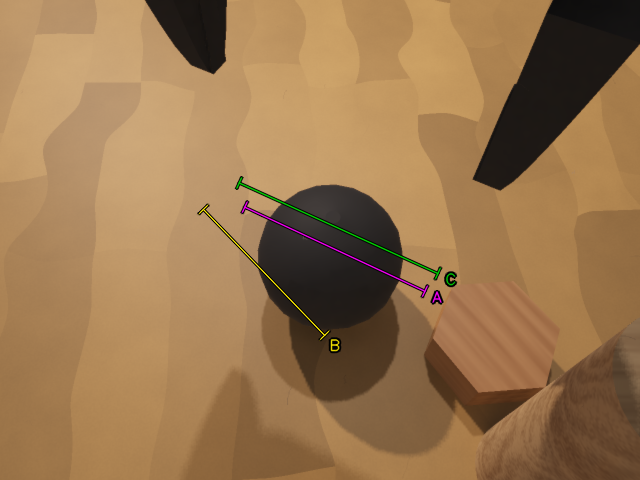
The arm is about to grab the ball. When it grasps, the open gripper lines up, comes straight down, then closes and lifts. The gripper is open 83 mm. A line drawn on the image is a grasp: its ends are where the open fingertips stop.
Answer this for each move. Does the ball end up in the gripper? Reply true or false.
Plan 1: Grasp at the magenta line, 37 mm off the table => true
